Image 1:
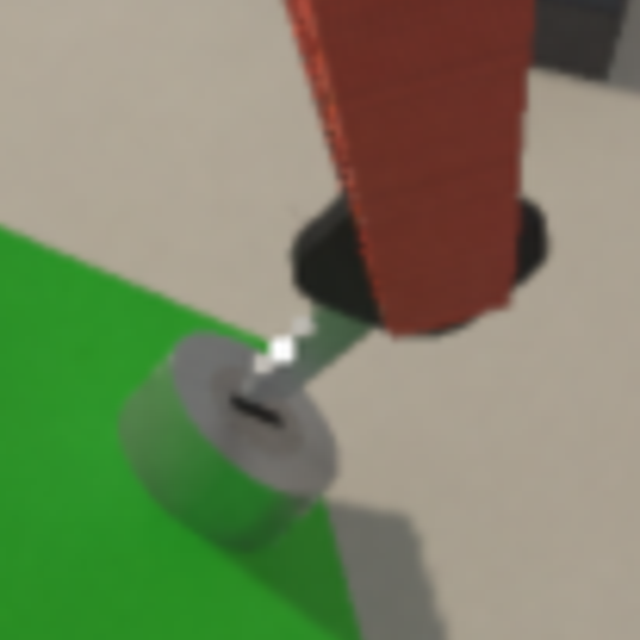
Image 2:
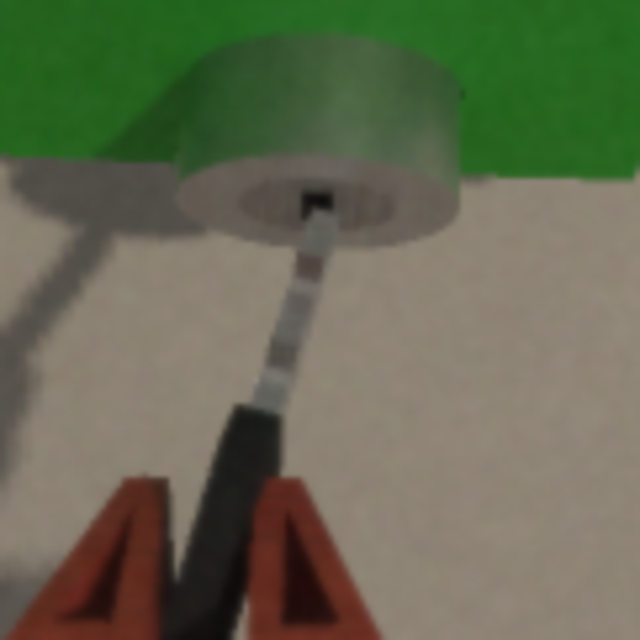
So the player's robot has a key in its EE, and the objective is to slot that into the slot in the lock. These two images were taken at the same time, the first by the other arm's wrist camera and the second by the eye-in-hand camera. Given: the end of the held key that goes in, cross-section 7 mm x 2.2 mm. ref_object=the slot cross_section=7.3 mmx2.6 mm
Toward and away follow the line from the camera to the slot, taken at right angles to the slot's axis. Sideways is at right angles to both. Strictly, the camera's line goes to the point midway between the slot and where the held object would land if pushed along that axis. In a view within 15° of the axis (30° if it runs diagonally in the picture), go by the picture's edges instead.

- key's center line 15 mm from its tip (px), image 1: (332, 323)
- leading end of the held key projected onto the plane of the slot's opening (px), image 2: (327, 198)
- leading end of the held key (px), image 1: (249, 391)
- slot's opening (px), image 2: (317, 206)
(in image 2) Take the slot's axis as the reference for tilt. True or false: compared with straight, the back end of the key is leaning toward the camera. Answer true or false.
true
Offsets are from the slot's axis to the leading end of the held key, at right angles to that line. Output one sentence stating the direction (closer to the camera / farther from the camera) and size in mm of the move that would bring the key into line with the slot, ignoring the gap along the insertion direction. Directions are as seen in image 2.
Move it 2.0 mm farther from the camera.
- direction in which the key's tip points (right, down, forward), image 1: [-0.56, 0.49, 0.66]
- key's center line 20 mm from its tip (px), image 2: (256, 448)
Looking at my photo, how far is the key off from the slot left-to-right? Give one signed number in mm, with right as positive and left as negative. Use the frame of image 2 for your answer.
+0.8 mm
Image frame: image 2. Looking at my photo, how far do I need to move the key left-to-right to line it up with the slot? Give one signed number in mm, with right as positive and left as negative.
-0.8 mm
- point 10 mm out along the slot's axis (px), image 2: (311, 323)
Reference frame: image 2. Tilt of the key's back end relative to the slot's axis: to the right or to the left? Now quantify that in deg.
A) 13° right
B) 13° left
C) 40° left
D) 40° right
B
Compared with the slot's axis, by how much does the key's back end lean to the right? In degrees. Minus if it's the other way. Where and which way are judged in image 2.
-13
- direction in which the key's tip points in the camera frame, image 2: [0.26, -0.84, 0.48]
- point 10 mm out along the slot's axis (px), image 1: (311, 353)
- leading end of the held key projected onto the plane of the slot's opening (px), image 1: (241, 400)
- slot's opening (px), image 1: (256, 411)
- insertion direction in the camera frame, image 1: [-0.58, 0.65, 0.49]
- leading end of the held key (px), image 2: (326, 216)
